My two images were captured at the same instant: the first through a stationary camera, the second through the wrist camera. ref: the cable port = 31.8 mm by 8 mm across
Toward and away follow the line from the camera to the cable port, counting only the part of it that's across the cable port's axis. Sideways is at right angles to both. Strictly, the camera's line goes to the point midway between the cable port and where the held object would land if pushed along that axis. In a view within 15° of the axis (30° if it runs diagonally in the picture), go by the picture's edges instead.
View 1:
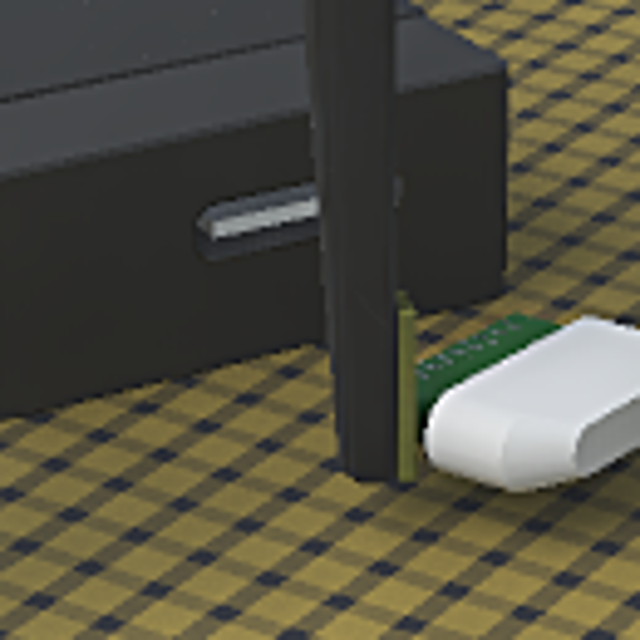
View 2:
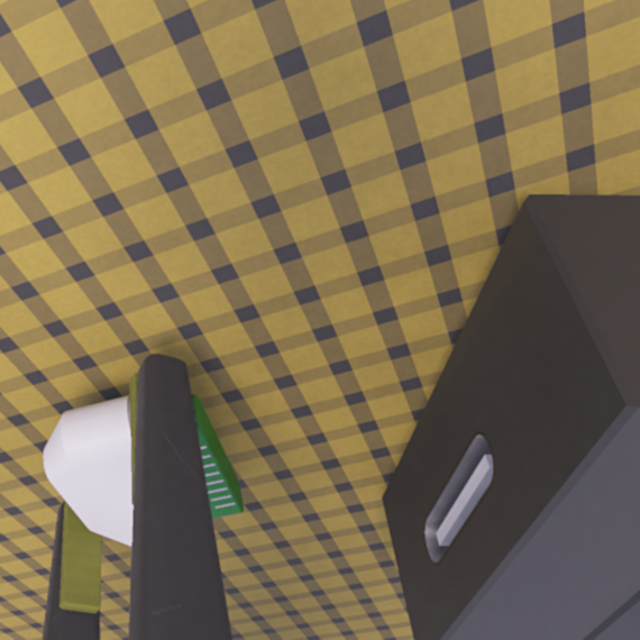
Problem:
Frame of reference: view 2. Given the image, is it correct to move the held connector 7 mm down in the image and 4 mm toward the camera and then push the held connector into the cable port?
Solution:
Not yet. Tilt the held connector's rear end 13° up in the image and 16° toward the camera, pivoting on its leading end. Then make that move, and push it straight in.
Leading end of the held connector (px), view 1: [451, 372]
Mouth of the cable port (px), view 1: [299, 213]
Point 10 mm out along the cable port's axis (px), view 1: [338, 239]
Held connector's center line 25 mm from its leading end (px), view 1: [614, 419]
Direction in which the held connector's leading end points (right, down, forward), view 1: [-0.74, -0.17, 0.65]
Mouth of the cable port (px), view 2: [455, 502]
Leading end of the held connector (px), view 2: [221, 456]
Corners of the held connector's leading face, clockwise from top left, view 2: [193, 385], [240, 482], [245, 519], [198, 424]
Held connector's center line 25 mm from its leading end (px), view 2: [84, 486]
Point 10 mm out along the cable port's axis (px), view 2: [393, 501]
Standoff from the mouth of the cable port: 37 mm
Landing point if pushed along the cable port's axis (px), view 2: [442, 460]
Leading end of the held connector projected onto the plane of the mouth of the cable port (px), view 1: [301, 268]

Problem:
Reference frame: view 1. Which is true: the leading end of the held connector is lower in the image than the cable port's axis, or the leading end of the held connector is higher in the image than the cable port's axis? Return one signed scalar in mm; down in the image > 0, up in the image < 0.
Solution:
6
